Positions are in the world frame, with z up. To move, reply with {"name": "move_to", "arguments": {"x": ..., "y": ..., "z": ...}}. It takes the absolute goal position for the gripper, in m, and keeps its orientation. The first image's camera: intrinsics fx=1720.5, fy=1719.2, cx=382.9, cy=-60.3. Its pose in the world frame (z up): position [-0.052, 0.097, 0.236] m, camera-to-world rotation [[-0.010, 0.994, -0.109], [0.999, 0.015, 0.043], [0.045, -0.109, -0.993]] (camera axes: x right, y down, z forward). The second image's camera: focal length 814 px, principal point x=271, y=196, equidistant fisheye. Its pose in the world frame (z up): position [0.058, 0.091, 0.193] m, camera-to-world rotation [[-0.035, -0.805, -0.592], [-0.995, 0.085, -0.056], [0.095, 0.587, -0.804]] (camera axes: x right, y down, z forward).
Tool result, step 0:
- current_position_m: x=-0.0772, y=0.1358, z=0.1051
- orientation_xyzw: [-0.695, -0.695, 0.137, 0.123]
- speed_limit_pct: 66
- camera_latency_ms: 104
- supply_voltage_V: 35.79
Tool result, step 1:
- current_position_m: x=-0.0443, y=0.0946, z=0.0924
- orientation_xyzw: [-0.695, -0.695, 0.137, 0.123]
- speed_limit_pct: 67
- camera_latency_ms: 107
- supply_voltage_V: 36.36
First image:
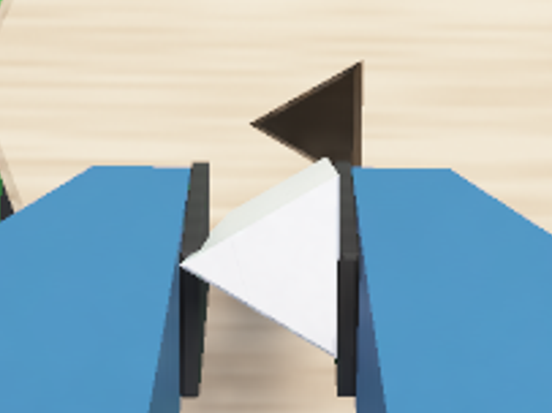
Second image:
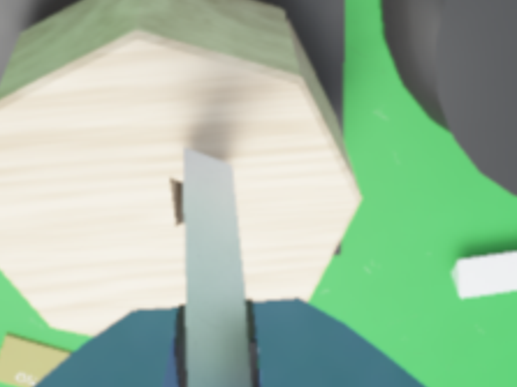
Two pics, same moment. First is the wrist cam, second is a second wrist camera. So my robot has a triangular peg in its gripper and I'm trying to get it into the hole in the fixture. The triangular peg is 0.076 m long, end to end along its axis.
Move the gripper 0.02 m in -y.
{"name": "move_to", "arguments": {"x": -0.0443, "y": 0.0746, "z": 0.0924}}
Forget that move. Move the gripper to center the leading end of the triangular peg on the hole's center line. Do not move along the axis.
{"name": "move_to", "arguments": {"x": -0.0540, "y": 0.0979, "z": 0.0924}}
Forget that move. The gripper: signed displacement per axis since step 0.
x=0.0329, y=-0.0412, z=-0.0127
